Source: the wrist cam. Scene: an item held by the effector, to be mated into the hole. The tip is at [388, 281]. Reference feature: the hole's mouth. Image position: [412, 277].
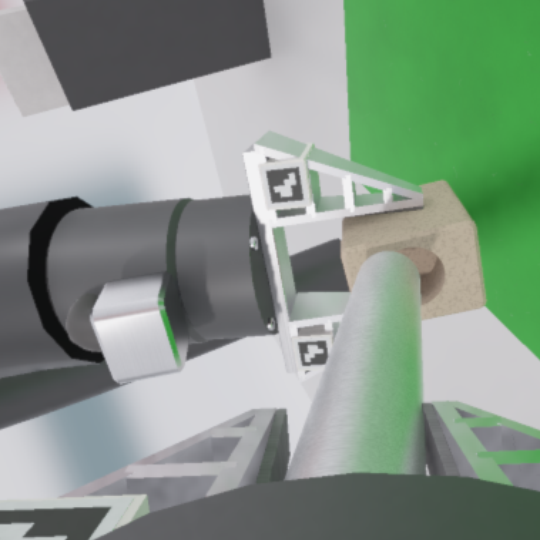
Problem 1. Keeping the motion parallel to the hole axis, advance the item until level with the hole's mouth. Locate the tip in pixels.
[385, 264]
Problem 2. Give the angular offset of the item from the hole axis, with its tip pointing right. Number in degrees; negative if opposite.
5
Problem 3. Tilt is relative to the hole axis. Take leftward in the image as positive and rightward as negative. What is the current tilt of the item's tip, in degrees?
-5°
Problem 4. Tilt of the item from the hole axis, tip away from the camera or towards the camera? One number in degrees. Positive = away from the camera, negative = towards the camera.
9
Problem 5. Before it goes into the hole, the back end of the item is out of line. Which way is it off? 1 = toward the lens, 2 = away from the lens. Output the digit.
1
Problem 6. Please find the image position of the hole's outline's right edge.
[445, 270]
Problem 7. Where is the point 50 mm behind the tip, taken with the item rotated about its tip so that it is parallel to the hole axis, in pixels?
[402, 369]
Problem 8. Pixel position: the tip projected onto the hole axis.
[416, 295]
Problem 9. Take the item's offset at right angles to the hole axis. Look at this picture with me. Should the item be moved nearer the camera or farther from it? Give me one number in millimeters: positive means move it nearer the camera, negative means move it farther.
-7.1 mm
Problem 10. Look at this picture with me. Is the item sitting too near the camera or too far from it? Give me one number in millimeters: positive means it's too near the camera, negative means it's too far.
+7.1 mm
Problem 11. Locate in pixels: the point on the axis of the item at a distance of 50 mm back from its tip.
[378, 344]
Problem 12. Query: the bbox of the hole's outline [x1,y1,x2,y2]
[379, 247, 445, 306]
